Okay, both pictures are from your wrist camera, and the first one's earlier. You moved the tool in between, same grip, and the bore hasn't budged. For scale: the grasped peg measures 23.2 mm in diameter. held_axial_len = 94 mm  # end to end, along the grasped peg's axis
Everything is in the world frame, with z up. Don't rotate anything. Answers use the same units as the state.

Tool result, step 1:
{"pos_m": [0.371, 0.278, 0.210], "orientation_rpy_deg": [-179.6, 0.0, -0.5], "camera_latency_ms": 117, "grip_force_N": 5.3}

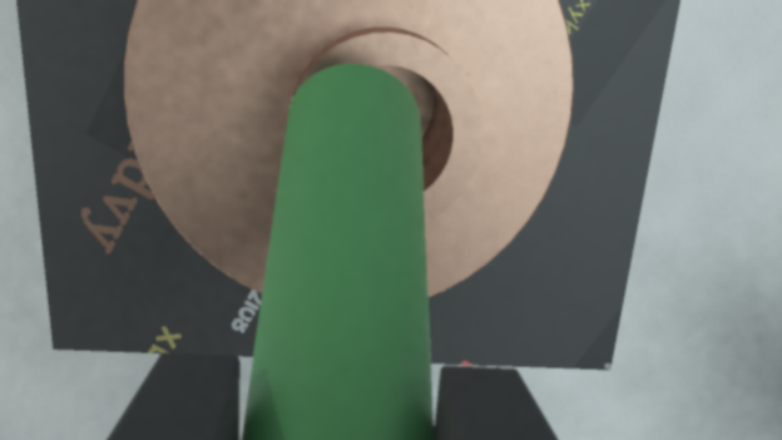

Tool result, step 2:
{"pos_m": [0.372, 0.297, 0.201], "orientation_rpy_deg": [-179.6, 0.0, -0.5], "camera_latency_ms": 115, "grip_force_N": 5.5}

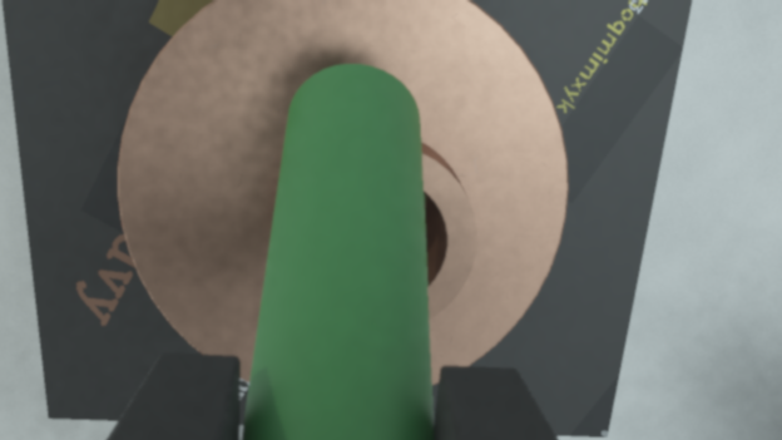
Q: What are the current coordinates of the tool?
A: [0.372, 0.297, 0.201]
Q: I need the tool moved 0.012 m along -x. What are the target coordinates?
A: [0.360, 0.297, 0.201]
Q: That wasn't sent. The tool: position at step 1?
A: [0.371, 0.278, 0.210]
